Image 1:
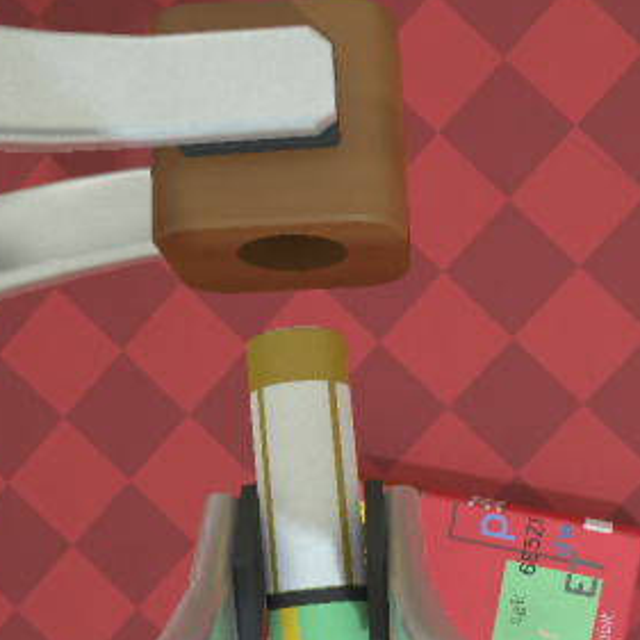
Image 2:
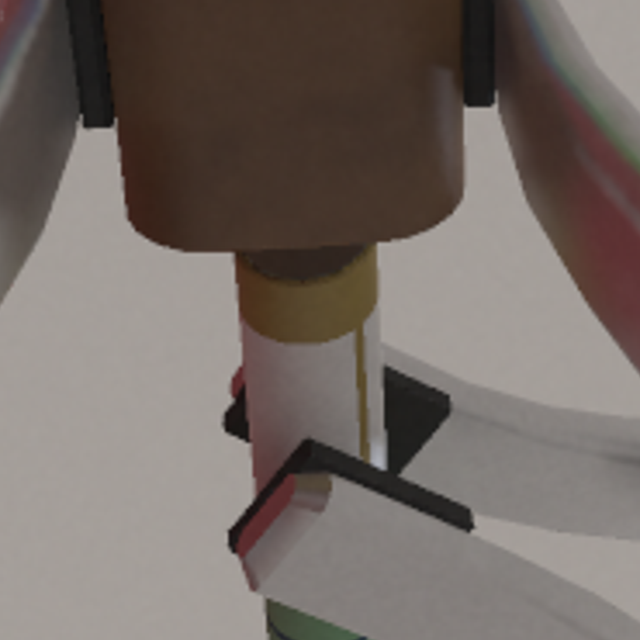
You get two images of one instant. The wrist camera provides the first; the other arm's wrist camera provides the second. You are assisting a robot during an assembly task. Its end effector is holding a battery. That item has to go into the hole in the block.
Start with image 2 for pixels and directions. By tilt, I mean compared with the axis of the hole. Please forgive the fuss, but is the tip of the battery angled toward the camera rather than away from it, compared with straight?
Yes
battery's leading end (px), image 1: [295, 339]
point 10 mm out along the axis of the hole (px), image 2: [332, 242]
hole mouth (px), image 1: [292, 253]
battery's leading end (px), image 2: [304, 233]
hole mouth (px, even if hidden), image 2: [326, 129]
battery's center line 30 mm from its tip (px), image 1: [319, 621]
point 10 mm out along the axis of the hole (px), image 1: [295, 344]
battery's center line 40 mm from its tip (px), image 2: [328, 607]
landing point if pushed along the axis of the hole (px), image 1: [293, 259]
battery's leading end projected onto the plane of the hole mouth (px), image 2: [297, 132]
